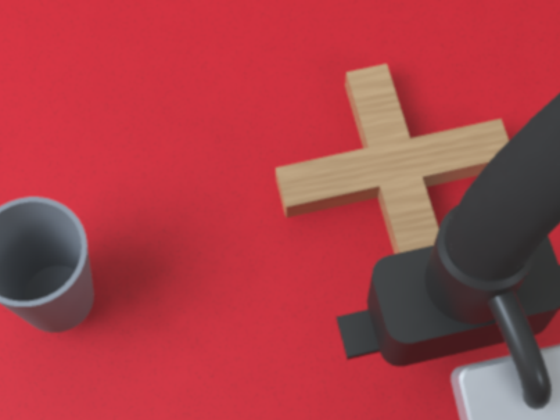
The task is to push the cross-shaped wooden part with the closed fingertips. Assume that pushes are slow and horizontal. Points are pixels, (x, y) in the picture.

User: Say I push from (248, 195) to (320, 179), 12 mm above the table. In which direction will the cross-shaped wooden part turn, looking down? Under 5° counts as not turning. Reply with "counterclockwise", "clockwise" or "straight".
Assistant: straight
